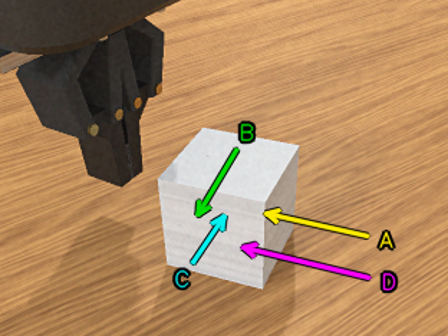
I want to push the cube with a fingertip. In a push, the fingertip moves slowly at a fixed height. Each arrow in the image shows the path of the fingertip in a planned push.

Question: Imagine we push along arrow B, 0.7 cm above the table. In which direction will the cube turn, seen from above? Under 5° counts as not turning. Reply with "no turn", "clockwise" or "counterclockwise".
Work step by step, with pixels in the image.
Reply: The push goes from (236, 149) to (198, 214).
In the image, it goes mostly down.
The center of mass is at (232, 206). Projected to the push's height, it's at (232, 233).
The push's line passes left of the center of mass.
Pushing down, left of the center of mass, turns it counterclockwise.
Answer: counterclockwise
